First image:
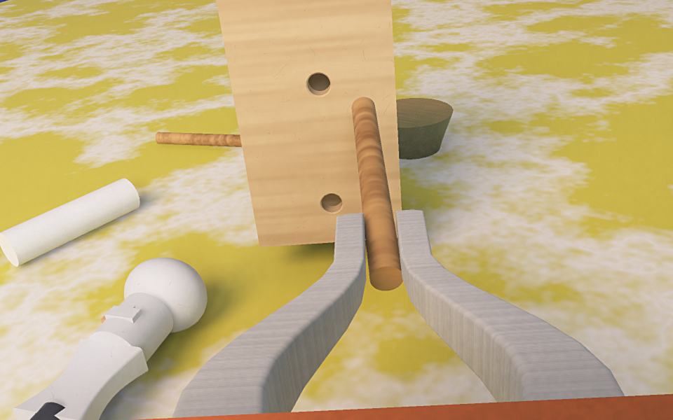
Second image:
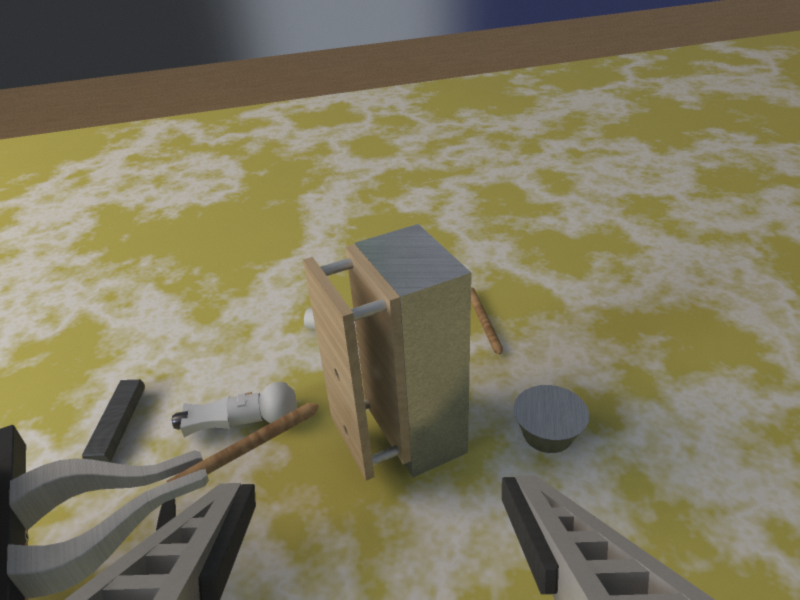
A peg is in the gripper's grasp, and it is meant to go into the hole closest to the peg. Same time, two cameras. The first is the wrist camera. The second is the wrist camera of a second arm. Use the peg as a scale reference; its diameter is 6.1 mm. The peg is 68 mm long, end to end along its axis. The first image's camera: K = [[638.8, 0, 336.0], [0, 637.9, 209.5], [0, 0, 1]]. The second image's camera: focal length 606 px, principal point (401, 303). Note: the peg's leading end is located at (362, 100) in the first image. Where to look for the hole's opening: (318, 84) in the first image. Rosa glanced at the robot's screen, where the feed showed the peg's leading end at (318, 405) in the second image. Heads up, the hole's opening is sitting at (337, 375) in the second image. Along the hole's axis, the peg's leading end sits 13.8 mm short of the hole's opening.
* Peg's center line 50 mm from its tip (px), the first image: (378, 216)
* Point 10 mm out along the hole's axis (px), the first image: (316, 96)
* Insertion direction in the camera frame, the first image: [0.03, -0.48, 0.88]
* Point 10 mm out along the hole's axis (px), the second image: (316, 383)
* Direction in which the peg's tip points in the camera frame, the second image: [0.85, -0.45, 0.26]
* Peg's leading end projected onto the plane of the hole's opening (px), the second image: (347, 393)
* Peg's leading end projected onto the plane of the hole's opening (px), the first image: (362, 85)

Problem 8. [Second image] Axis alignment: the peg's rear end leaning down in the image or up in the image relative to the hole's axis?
Down

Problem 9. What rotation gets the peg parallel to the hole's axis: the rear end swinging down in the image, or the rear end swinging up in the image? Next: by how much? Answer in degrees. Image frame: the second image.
Up, 8 degrees

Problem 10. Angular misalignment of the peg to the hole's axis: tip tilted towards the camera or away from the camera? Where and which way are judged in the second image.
Towards

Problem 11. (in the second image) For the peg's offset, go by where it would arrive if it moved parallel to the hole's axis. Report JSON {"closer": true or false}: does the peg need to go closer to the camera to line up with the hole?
{"closer": false}

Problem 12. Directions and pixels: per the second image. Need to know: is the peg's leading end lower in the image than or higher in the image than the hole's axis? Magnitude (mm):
Lower, 9.4 mm

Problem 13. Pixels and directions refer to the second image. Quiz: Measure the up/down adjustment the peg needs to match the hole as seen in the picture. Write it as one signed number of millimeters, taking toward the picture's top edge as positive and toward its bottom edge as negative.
+9.4 mm
